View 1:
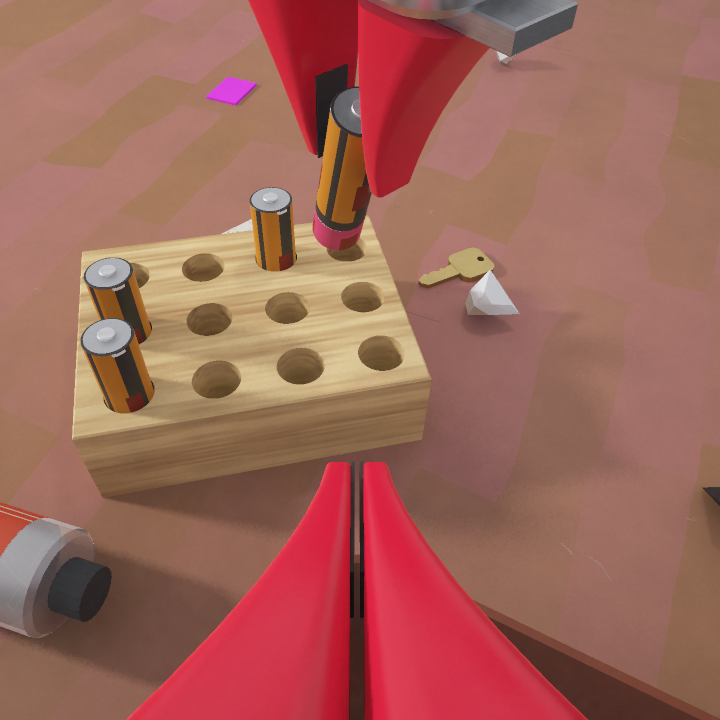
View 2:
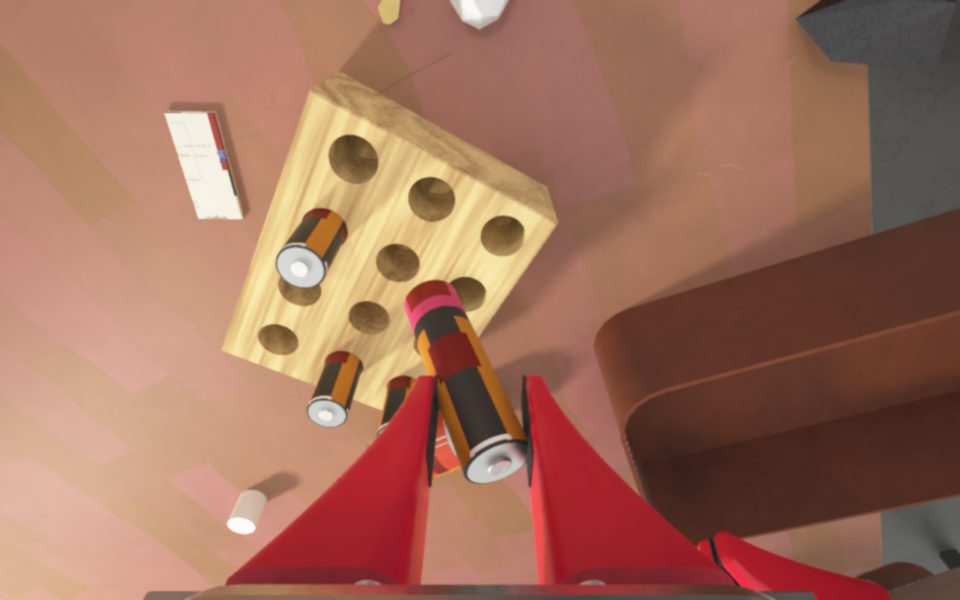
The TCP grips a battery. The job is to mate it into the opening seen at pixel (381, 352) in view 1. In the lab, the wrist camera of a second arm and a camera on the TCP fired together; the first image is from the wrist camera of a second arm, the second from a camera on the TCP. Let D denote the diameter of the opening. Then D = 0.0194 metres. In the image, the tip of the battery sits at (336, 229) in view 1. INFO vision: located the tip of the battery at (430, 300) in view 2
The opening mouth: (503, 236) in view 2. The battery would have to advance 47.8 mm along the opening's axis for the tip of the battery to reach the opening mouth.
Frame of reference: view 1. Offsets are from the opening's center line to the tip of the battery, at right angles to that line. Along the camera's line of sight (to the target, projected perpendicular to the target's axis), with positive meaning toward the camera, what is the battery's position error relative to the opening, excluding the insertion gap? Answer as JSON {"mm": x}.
{"mm": -18.9}

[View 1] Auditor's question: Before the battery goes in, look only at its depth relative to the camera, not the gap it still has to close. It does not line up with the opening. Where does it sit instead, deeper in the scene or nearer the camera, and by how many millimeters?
Deeper in the scene, 18.9 mm

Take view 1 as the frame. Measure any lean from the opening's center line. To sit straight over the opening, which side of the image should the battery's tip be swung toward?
Right

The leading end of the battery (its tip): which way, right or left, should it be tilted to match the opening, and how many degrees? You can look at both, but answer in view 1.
Right, 8°

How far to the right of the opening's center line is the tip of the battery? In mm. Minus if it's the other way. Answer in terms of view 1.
-19.1

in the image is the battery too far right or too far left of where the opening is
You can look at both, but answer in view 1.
too far left

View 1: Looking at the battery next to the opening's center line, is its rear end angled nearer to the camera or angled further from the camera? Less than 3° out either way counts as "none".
nearer

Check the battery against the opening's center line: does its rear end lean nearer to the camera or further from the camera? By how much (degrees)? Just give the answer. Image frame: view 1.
nearer, 20°
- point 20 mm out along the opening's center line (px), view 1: (383, 318)
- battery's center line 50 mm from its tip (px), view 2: (478, 415)
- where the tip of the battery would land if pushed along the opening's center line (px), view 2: (439, 238)
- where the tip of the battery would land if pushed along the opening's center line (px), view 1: (337, 318)

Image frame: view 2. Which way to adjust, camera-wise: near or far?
Near.

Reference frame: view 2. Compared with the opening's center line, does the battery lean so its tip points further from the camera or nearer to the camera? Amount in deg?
nearer, 7°
